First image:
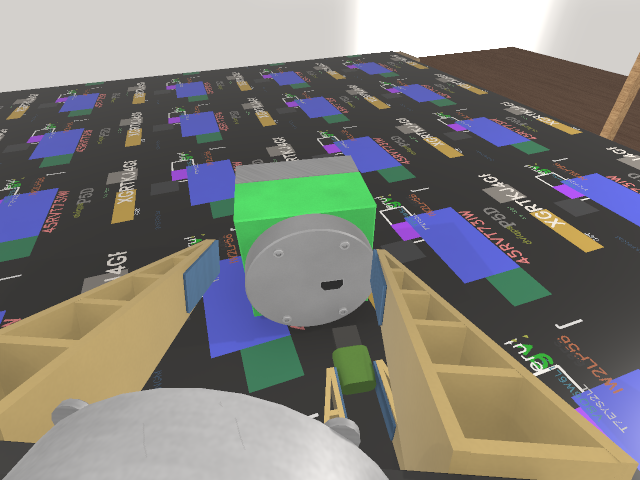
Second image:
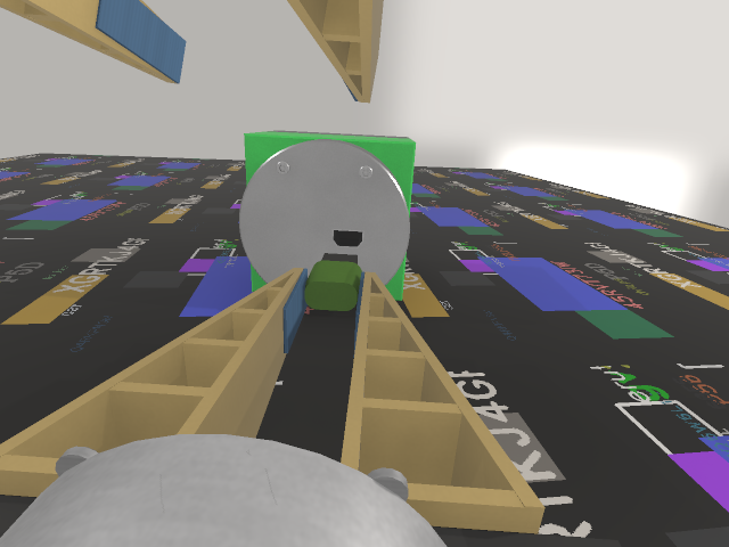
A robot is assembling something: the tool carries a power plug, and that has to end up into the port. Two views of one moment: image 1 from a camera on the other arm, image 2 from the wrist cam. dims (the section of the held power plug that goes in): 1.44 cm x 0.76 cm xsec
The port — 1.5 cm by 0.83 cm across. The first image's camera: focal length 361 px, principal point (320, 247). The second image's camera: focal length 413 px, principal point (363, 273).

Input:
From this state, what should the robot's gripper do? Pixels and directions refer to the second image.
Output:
It's lined up and straight, so push it straight in.
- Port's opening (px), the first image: (332, 285)
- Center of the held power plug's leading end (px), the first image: (343, 330)
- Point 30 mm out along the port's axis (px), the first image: (341, 319)
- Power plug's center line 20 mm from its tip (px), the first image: (351, 359)
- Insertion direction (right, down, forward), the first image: [-0.16, -0.62, 0.77]
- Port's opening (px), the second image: (347, 238)
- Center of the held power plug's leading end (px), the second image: (340, 262)
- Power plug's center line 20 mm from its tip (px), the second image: (336, 278)
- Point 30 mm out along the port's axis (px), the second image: (342, 256)
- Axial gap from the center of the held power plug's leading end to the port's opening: 38 mm
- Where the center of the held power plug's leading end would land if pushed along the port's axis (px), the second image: (347, 238)
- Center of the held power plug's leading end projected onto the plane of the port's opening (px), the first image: (332, 285)
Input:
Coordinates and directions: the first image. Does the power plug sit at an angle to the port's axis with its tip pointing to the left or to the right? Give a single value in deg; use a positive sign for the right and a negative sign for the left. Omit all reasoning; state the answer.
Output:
0
